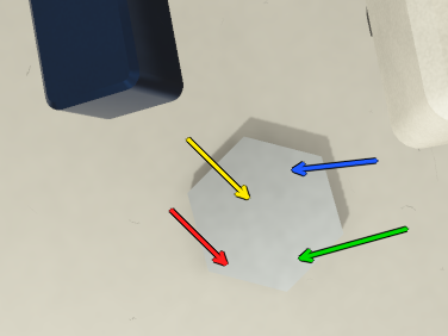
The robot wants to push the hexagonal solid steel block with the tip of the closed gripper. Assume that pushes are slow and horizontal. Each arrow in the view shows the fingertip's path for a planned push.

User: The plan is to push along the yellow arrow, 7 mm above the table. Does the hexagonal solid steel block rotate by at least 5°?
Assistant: No.
